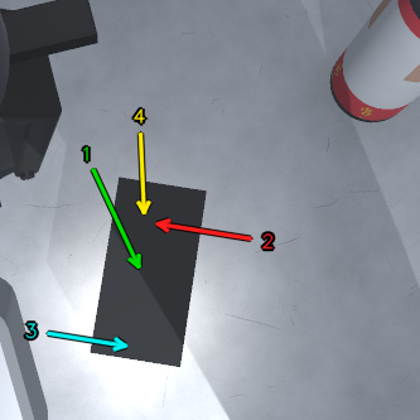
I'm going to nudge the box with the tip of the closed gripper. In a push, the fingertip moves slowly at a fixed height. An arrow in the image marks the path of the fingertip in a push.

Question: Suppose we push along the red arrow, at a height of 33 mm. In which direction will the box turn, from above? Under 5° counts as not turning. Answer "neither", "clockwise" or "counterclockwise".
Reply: counterclockwise
